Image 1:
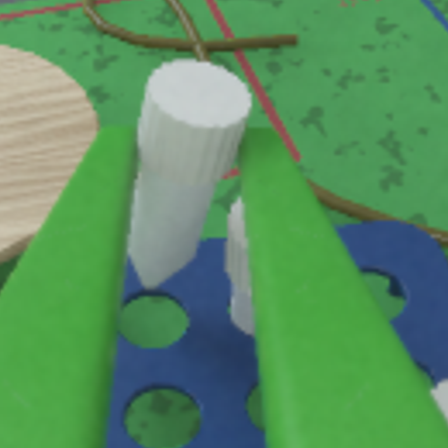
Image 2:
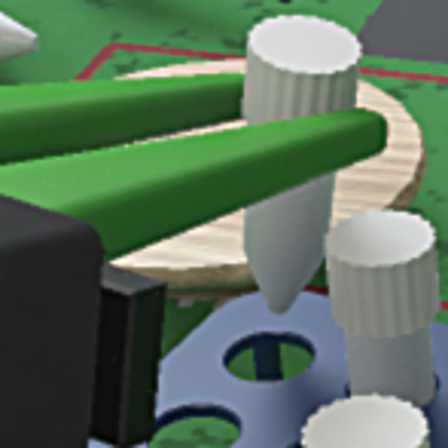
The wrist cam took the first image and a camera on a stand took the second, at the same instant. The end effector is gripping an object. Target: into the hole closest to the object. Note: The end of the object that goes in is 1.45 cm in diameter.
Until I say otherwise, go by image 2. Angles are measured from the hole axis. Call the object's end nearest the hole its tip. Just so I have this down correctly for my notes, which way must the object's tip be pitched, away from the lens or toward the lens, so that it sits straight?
Toward
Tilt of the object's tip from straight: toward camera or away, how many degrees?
Away, 5°
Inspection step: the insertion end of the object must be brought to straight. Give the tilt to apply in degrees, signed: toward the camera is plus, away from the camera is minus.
5°
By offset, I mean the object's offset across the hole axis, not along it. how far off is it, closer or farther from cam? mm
farther, 3.6 mm
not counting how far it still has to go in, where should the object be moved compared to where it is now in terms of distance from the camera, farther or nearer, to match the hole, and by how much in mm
nearer, 3.6 mm
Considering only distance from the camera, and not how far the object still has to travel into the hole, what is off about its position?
It is too far from the camera
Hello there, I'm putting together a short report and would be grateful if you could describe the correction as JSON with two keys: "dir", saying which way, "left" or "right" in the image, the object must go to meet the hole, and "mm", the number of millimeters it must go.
{"dir": "left", "mm": 2.4}
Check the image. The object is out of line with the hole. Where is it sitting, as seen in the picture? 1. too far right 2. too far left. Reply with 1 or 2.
1
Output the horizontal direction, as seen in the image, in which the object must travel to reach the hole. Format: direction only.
left
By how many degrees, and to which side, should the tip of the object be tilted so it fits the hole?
10° to the right
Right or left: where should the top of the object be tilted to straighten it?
left
